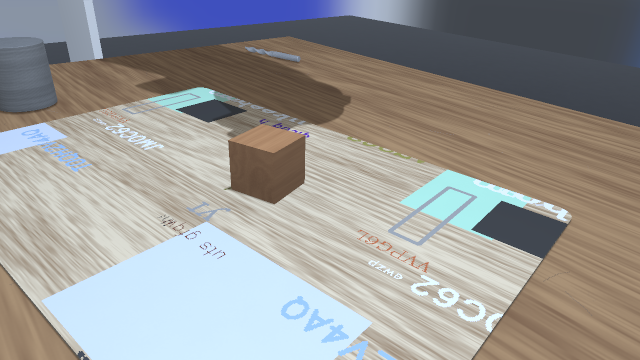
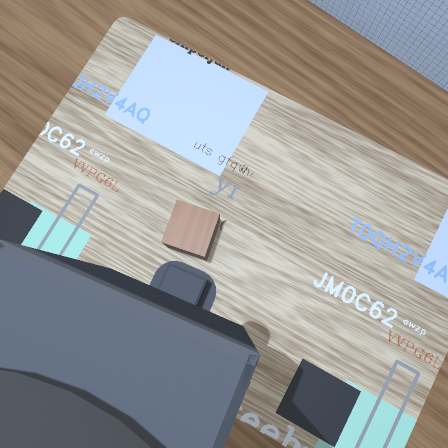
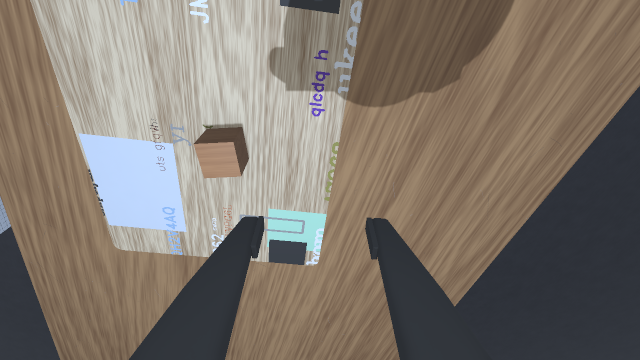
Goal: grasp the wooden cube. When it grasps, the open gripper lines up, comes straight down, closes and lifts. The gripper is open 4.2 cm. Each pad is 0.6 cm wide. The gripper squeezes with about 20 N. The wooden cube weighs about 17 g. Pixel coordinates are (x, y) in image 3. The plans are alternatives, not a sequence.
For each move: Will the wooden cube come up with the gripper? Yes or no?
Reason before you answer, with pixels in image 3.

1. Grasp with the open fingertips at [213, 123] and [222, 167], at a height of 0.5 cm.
Way in: clear.
The fingers overlap it by 2.6 cm from their tips.
Width at the pads: 3.0 cm
Once gripped, the pads press on it head-on.
Weight: about 17 g
Center of mass: [223, 152], 0.7 cm horizontally from the middle of where it's gripped
The pads can hold that.
Answer: Yes

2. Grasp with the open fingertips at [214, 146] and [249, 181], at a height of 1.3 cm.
Way in: a finger hits the wooden cube at [204, 156].
Answer: No

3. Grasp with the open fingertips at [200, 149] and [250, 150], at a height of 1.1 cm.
Way in: clear.
The fingers overlap it by 2.0 cm from their tips.
Width at the pads: 3.0 cm
Once gripped, the pads press on it about 5° from head-on.
Weight: about 17 g
Center of mass: [223, 152], 0.0 cm horizontally from the middle of where it's gripped
The pads can hold that.
Answer: Yes

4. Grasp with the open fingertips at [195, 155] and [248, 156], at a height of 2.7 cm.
Way in: clear.
The fingers overlap it by 0.4 cm from their tips.
Width at the pads: 3.0 cm
Once gripped, the pads press on it head-on.
Weight: about 17 g
Center of mass: [223, 152], 0.3 cm horizontally from the middle of where it's gripped
The pads can hold that.
Answer: Yes

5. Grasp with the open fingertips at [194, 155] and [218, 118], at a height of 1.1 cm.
Way in: clear.
The fingers overlap it by 2.0 cm from their tips.
They meet a corner or a slope.
That's too steep for friction to hold.
Answer: No

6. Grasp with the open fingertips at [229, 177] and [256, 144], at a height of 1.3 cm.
Way in: clear.
The fingers overlap it by 1.8 cm from their tips.
They meet a corner or a slope.
That's too steep for friction to hold.
Answer: No
